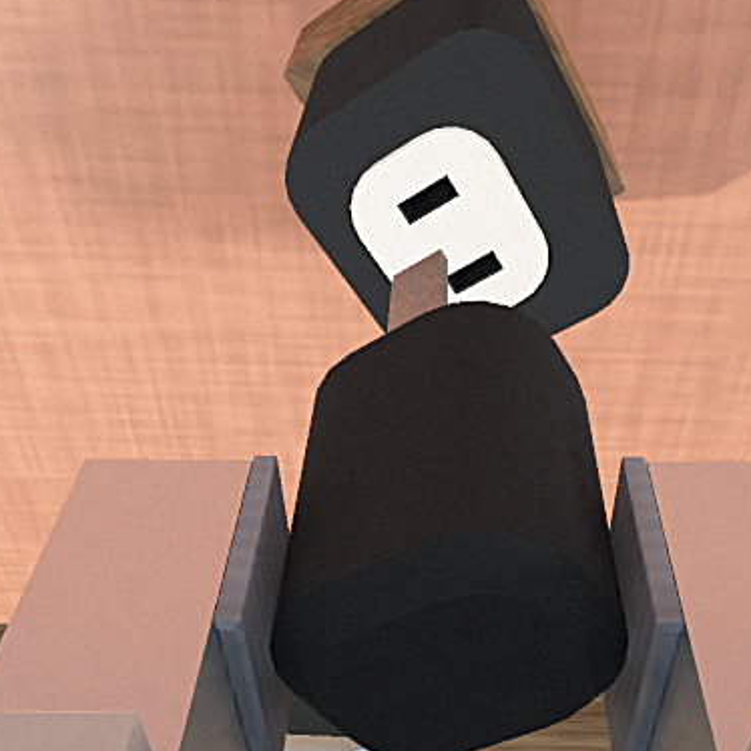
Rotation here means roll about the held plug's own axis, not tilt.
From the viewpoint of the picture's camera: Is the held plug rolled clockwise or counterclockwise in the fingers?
Counterclockwise
